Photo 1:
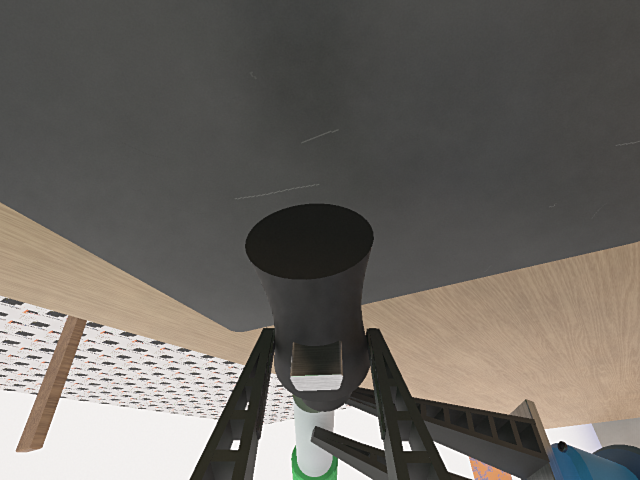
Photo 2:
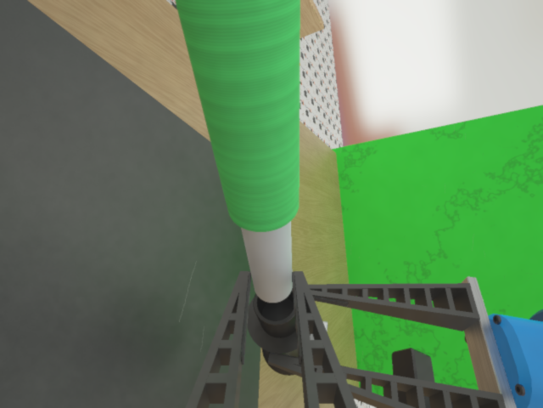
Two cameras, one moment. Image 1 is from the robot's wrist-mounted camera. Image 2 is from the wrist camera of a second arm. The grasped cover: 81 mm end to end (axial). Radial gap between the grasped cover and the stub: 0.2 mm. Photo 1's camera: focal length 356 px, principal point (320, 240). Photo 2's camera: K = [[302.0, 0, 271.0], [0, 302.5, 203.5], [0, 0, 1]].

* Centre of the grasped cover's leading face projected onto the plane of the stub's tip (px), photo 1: (325, 396)
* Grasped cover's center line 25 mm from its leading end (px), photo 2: (280, 318)
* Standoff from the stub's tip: 8 mm

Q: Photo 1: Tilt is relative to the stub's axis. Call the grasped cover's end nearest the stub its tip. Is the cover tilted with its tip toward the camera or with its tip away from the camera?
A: It's tilted 2.8° with its tip away from the camera.

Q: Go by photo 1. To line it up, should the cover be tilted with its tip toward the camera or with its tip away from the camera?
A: Tilt it 2.8° with its tip toward the camera.
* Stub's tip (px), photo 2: (273, 284)
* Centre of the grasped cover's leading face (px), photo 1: (325, 385)
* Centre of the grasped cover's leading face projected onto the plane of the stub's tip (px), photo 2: (275, 294)

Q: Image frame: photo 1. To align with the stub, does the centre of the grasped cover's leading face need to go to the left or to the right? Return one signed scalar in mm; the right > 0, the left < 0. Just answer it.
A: -5

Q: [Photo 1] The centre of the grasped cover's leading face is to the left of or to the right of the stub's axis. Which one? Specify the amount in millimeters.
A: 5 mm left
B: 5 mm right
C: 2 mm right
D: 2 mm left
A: B

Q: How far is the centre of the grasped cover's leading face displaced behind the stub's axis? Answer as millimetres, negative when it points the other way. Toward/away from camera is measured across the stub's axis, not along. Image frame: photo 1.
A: -2

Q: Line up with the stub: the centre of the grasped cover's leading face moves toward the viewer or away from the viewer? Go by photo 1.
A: Away
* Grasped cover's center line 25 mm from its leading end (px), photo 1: (321, 350)
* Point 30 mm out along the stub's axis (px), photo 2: (276, 309)

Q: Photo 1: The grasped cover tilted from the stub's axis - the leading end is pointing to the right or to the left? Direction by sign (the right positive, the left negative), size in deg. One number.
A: +4.2

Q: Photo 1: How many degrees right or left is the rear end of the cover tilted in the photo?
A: 4.2° left.
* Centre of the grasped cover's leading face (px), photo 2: (275, 301)
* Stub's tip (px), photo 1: (313, 392)

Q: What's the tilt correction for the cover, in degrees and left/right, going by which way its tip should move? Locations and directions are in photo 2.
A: 3.8° right

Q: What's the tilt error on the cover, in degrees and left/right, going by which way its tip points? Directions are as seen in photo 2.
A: 3.8° left

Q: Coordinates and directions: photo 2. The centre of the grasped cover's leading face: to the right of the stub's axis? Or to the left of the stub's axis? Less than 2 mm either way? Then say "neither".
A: neither
